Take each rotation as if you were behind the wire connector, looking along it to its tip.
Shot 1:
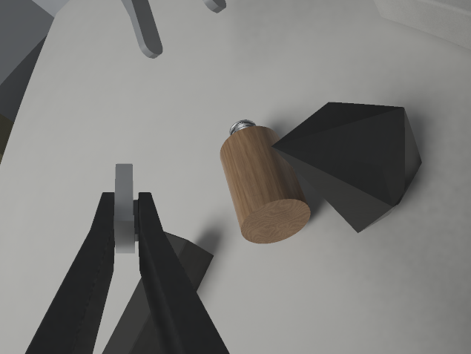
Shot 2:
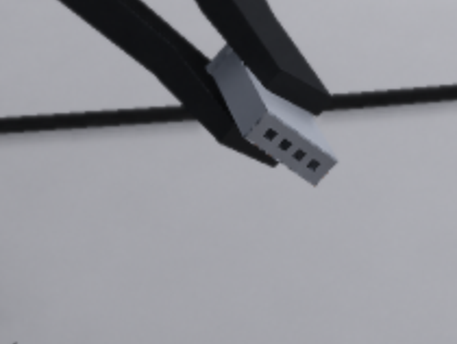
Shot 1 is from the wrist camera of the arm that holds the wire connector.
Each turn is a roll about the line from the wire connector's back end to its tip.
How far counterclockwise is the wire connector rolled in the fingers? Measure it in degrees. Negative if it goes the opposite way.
2
